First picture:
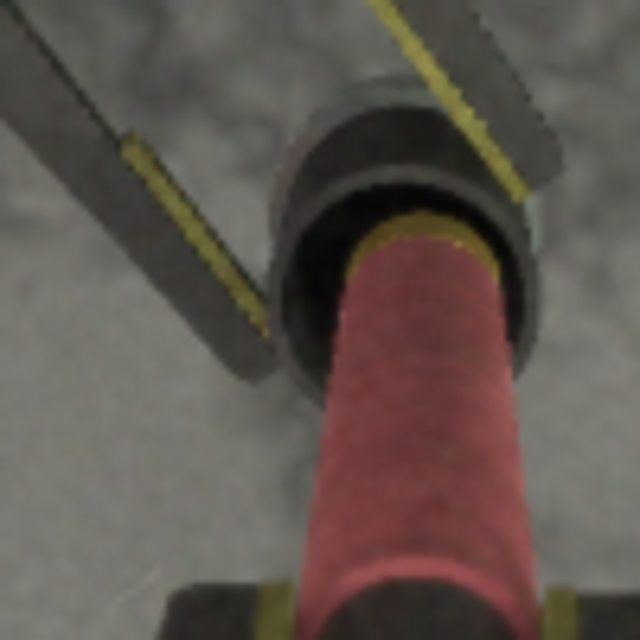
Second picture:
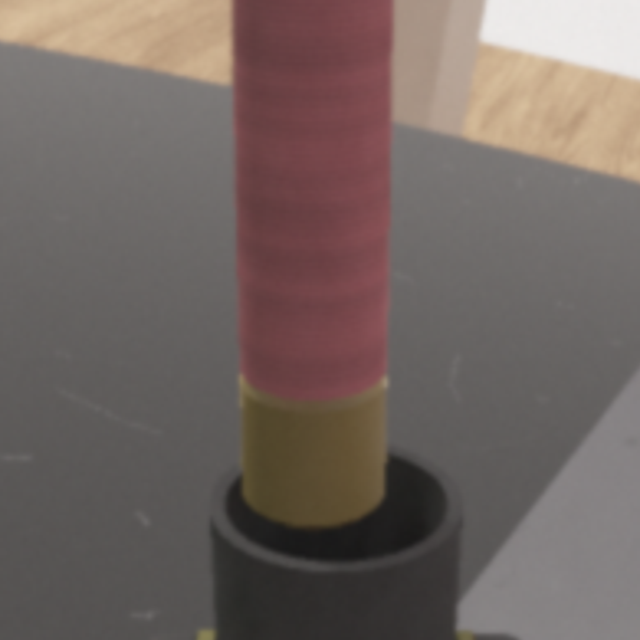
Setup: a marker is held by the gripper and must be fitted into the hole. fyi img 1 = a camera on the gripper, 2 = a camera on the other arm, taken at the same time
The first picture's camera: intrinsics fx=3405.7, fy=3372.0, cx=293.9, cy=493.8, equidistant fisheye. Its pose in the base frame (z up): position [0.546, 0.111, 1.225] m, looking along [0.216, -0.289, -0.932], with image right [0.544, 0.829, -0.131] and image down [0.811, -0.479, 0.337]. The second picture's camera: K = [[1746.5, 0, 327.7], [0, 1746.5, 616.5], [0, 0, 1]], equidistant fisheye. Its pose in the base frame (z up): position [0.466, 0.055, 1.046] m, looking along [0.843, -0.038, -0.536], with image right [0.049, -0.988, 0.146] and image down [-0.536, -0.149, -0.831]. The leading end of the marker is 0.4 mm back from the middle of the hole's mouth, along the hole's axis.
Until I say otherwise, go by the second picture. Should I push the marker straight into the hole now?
Yes. It's lined up and straight, so push it straight in.
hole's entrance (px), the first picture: (403, 301)
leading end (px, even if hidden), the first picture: (422, 287)
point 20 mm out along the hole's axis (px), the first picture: (401, 348)
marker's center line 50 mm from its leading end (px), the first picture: (420, 418)
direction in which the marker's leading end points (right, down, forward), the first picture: [0.04, -0.23, 0.97]
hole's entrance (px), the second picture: (336, 501)
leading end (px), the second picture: (313, 498)
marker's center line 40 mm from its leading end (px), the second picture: (312, 36)
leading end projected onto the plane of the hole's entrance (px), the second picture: (313, 502)
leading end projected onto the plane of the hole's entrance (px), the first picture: (422, 286)
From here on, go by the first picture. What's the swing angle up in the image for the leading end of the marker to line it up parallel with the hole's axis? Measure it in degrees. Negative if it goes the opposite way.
0
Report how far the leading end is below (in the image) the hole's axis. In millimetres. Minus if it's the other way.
-1.2
